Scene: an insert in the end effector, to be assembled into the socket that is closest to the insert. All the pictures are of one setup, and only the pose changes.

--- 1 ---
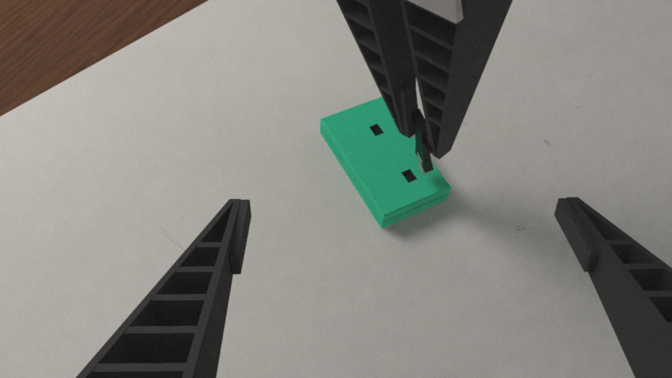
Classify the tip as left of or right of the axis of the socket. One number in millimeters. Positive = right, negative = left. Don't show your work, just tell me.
5
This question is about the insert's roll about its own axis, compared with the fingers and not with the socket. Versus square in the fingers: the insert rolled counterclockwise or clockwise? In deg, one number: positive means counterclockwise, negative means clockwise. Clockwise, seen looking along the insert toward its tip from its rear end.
-25
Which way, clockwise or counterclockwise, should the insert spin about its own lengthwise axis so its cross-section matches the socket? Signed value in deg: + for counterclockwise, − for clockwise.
13
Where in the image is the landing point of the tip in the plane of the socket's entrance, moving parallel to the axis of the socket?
[423, 176]

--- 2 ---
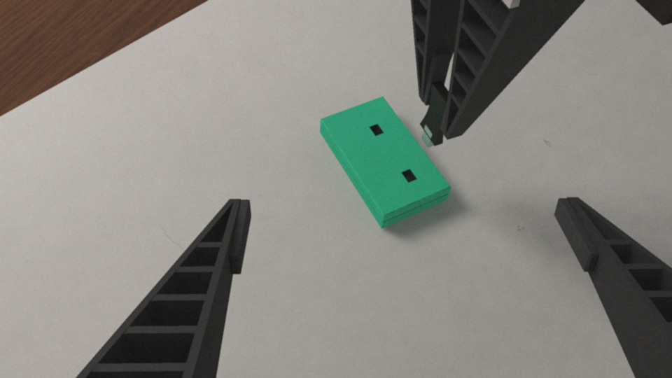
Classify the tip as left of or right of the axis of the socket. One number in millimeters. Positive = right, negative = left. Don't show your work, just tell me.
4
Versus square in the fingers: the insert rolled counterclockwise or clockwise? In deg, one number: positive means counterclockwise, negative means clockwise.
3
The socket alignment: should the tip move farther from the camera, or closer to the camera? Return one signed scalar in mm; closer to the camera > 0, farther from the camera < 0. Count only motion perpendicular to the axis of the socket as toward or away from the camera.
6
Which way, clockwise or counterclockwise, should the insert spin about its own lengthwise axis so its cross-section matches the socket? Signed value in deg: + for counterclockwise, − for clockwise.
2
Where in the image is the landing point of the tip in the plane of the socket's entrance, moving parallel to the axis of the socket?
[422, 166]

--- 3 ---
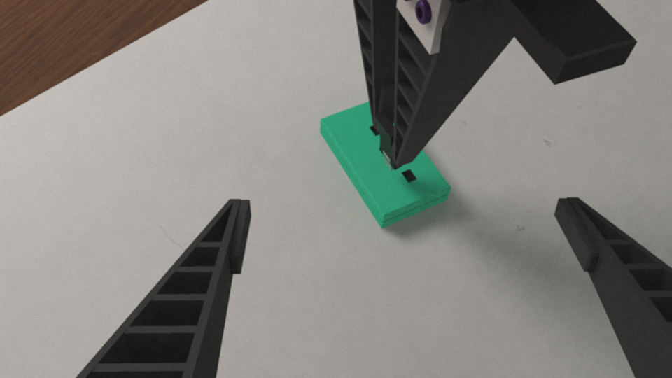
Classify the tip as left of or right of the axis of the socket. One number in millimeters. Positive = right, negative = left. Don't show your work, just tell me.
-7
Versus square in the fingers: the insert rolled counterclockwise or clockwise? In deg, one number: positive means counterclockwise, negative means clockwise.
7
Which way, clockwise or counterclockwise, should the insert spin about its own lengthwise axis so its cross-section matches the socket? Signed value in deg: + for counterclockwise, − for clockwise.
-2
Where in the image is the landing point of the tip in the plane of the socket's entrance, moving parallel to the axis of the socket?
[389, 174]

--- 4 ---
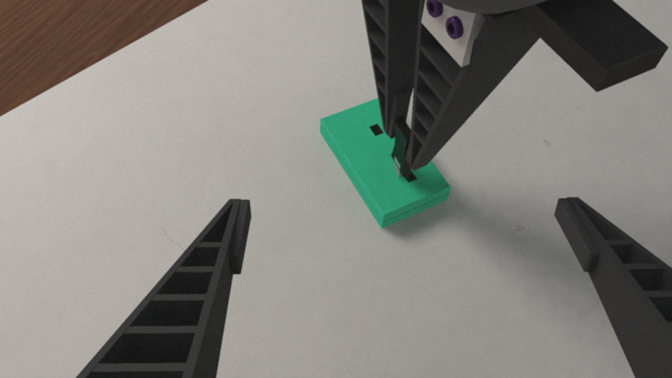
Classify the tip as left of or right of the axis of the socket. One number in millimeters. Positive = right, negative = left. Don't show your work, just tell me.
-4
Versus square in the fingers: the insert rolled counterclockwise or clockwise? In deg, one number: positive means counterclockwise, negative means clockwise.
-6
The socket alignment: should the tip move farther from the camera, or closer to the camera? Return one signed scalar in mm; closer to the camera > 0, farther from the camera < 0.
1
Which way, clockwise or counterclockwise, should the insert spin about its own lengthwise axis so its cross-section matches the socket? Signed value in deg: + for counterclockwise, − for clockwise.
6
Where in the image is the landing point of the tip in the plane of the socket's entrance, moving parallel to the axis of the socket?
[400, 172]

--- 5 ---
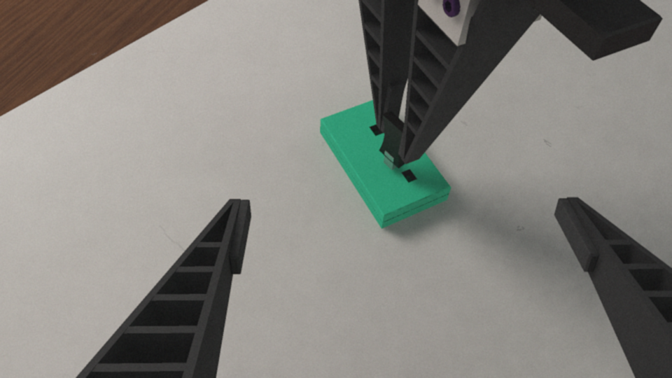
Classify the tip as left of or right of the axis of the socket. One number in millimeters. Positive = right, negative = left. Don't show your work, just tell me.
-8
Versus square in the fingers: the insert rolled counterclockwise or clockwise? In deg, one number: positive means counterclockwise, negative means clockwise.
12
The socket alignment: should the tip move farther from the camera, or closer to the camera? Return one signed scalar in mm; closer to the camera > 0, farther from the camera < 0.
3
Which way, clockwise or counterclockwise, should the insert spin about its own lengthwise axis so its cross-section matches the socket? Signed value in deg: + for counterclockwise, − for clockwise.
-13
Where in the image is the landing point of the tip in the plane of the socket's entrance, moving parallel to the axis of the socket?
[390, 165]

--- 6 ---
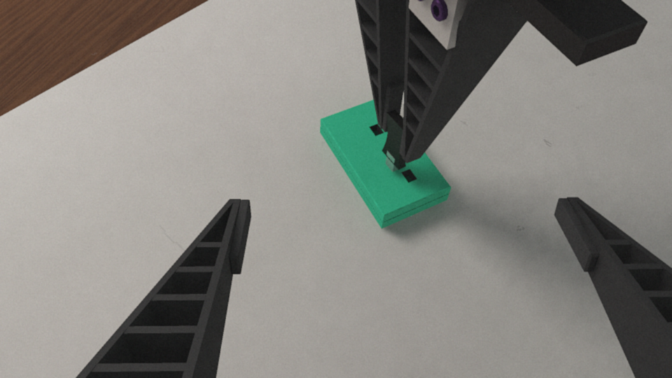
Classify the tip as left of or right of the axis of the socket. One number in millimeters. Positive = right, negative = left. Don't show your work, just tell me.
-7
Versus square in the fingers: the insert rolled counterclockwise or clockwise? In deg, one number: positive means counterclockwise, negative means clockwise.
6
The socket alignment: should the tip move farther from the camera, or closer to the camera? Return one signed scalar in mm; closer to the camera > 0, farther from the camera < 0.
2
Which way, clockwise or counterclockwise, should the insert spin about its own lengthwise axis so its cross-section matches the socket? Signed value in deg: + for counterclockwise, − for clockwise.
-5
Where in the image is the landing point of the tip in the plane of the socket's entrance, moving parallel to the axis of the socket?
[392, 168]

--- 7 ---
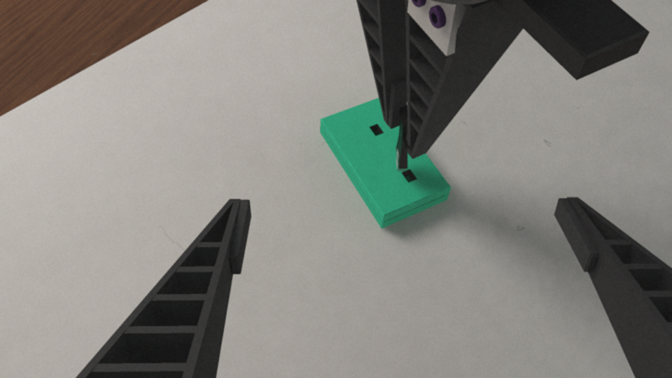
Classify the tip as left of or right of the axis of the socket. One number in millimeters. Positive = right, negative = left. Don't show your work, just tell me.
-4
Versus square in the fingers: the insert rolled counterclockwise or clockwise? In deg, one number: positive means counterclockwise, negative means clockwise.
-25
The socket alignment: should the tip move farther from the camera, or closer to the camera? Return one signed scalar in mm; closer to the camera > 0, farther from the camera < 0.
1
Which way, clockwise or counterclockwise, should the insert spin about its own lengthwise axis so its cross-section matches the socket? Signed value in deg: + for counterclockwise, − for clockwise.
25
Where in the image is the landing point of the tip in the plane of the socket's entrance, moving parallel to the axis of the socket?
[400, 171]

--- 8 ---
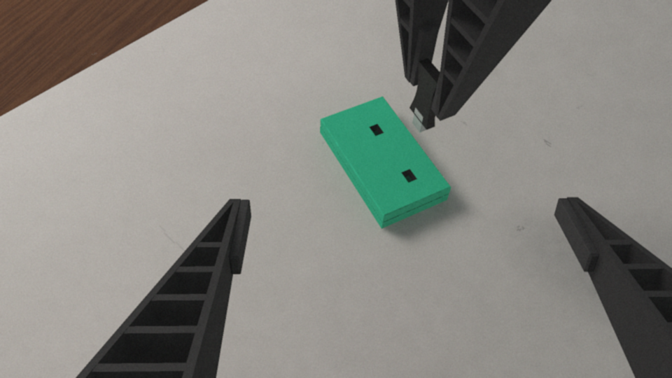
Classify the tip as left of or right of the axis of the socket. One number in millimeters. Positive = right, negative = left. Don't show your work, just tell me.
0
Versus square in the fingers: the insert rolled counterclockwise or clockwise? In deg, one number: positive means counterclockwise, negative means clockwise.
0
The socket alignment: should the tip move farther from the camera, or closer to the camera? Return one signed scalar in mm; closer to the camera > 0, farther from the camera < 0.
0
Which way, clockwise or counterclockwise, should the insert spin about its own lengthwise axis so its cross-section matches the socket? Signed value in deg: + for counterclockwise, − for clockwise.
0
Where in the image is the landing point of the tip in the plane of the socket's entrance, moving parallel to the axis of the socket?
[409, 175]
